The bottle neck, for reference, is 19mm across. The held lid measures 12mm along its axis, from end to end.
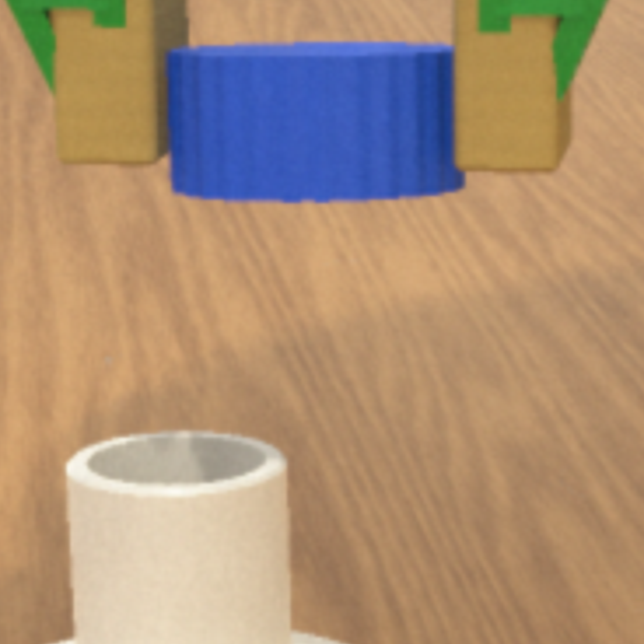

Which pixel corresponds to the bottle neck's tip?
(176, 460)
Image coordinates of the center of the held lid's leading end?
(318, 188)
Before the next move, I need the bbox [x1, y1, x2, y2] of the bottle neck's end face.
[66, 430, 285, 491]
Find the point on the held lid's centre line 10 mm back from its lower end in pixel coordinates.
(315, 67)
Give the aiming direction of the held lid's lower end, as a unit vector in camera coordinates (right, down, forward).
[0.01, 0.97, 0.26]
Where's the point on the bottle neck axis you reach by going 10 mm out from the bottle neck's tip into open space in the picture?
(172, 347)
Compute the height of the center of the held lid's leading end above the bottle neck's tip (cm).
2.33
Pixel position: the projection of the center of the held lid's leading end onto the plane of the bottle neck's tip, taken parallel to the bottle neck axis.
(324, 455)
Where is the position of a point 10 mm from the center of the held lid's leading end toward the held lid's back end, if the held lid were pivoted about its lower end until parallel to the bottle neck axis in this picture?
(315, 68)
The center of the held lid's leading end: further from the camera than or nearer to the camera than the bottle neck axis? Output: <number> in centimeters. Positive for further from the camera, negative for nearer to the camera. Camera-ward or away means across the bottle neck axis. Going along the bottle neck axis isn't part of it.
0.02
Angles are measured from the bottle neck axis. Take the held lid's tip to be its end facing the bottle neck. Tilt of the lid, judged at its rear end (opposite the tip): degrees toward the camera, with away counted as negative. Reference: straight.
-6°
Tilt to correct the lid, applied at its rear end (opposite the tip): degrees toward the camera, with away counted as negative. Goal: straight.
6°
